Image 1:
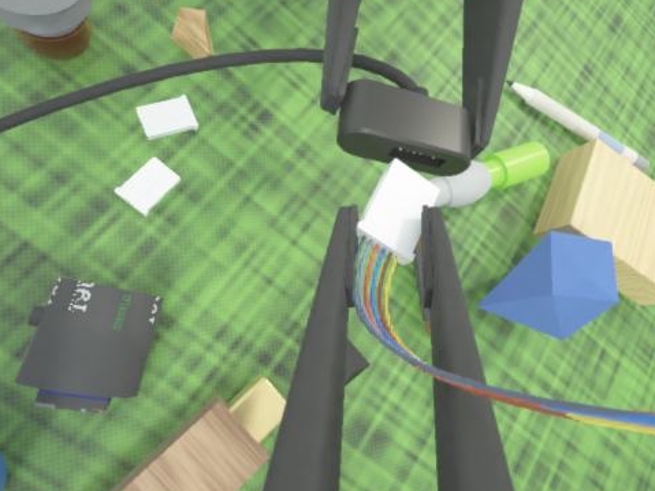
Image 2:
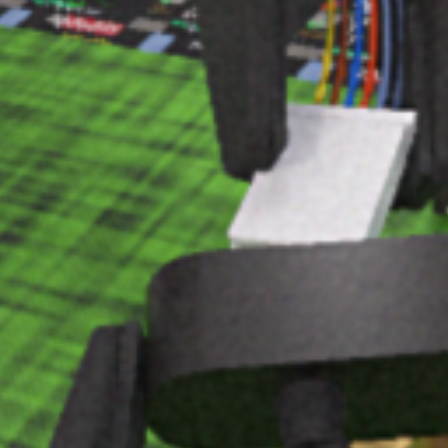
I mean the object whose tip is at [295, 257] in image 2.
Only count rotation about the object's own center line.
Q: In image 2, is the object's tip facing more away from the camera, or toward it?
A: Toward
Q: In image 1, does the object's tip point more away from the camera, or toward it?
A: Away
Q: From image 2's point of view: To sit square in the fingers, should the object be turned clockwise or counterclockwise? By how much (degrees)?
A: Clockwise, 29°
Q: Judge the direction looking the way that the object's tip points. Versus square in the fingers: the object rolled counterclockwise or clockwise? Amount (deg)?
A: Clockwise, 29°
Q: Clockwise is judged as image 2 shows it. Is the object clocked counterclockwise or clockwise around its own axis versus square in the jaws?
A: Counterclockwise
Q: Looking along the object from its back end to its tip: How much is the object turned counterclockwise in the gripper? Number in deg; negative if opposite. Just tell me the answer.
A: -29
